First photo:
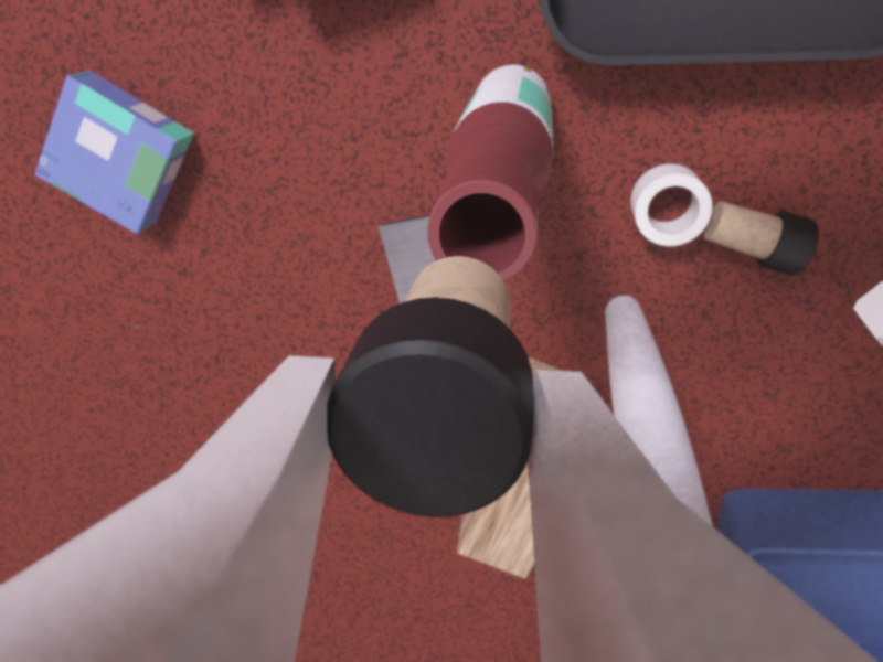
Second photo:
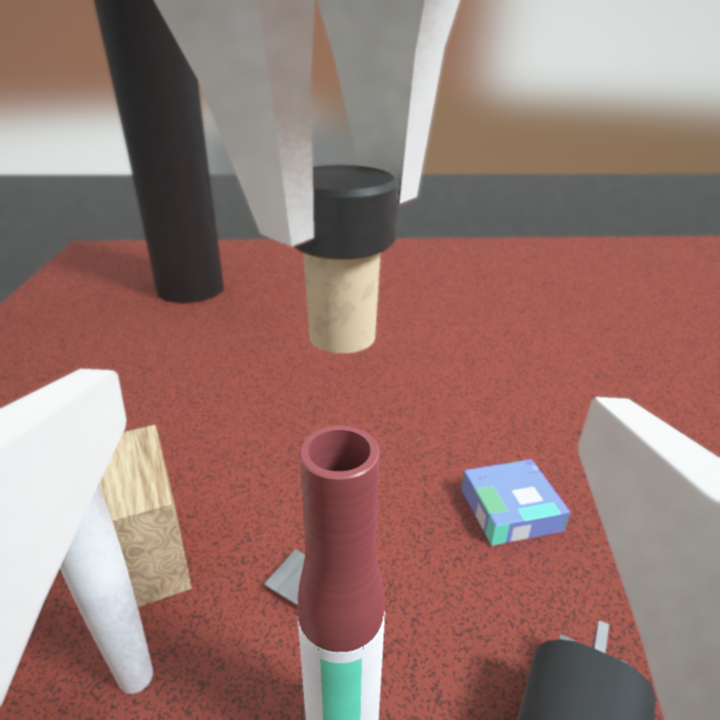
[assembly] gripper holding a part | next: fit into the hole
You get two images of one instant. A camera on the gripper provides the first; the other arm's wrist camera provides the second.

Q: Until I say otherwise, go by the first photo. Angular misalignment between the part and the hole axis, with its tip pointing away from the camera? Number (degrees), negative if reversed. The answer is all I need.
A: 0
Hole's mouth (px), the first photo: [481, 235]
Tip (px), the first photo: [459, 304]
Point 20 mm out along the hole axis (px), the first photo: [472, 274]
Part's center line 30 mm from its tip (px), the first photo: [431, 415]
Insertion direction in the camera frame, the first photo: [0.12, -0.43, 0.89]
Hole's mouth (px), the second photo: [339, 449]
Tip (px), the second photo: [342, 336]
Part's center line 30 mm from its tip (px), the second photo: [341, 201]
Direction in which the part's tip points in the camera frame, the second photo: [-0.01, 0.85, 0.53]
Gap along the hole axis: 32.9 mm
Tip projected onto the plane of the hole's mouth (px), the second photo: [343, 449]
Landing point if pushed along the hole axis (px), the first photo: [477, 232]
